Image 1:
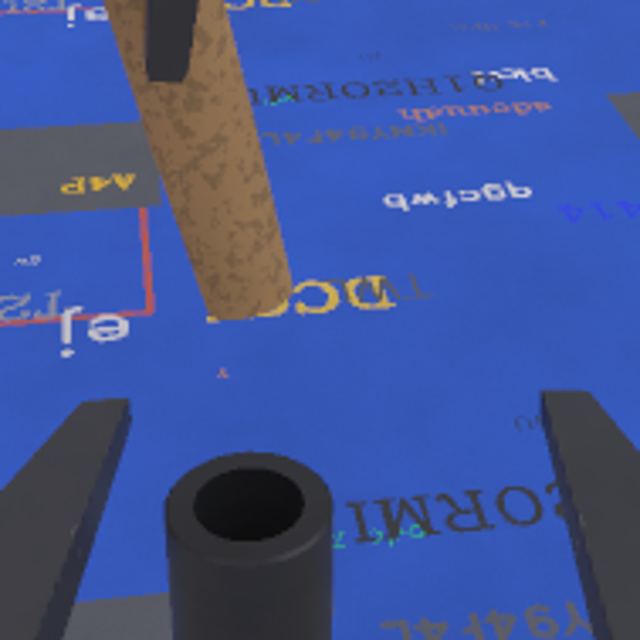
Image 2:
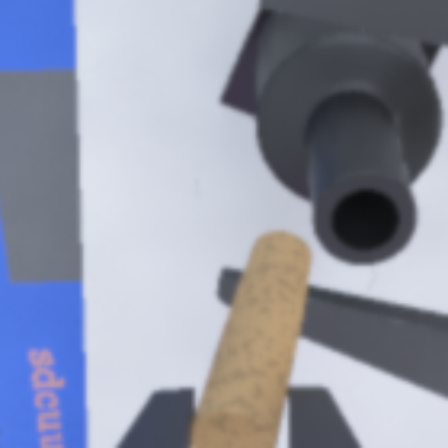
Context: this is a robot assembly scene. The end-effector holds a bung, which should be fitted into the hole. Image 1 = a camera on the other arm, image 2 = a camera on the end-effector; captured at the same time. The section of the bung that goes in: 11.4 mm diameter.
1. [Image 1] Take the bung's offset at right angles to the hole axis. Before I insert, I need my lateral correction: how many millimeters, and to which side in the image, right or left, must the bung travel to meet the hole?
1 mm, left
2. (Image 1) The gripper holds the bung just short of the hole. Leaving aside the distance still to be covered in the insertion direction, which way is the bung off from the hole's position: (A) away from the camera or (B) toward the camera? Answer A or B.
A
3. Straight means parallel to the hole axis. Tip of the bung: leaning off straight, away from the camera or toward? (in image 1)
Toward
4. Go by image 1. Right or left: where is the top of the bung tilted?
left
